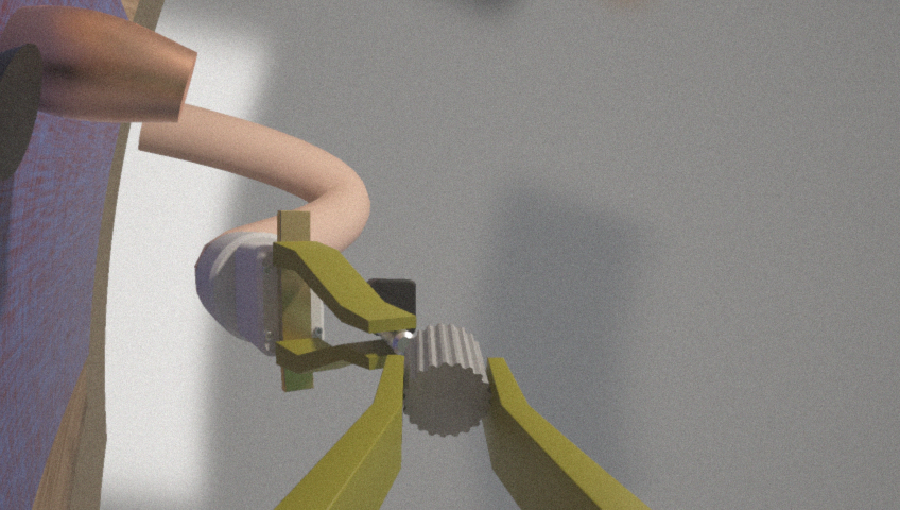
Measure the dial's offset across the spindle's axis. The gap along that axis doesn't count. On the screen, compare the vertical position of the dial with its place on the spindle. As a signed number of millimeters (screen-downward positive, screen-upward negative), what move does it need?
+2.9 mm
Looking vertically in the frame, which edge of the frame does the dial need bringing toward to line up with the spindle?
The bottom edge
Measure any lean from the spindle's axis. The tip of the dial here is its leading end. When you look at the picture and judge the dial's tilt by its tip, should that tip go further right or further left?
The tip should go further left.
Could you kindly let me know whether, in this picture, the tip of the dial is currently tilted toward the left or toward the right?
The tip is tilted toward the right.
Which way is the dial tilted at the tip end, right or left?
Right
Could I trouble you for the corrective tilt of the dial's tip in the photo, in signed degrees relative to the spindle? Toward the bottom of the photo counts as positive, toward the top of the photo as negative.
+13°
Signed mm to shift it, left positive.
3.1 mm
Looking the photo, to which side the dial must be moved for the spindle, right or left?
Left
